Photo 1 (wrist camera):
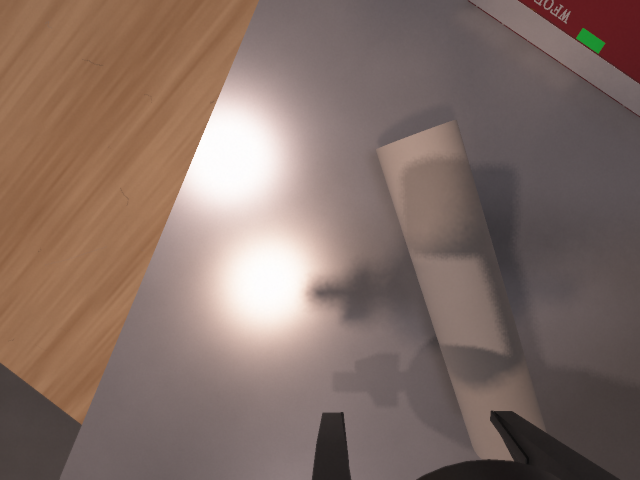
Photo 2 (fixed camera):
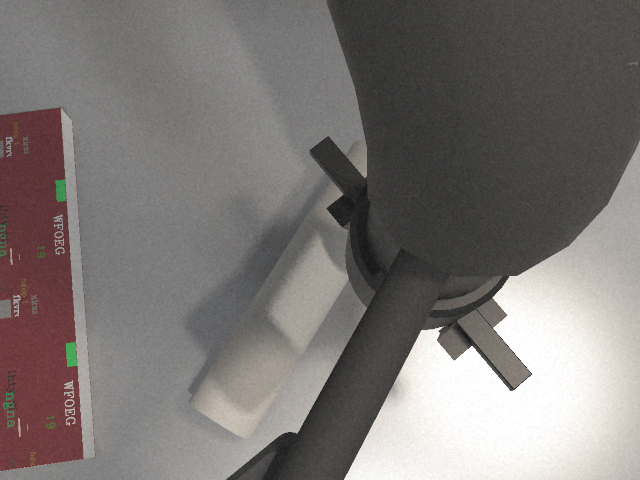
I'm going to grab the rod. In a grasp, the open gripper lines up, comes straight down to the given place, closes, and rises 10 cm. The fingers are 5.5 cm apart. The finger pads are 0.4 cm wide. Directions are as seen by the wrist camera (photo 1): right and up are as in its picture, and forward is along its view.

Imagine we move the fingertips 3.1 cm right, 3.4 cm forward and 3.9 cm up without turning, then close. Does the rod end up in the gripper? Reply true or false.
true

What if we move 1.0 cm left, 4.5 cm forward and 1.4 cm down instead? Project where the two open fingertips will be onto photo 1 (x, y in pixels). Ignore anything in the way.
(318, 401) and (429, 400)
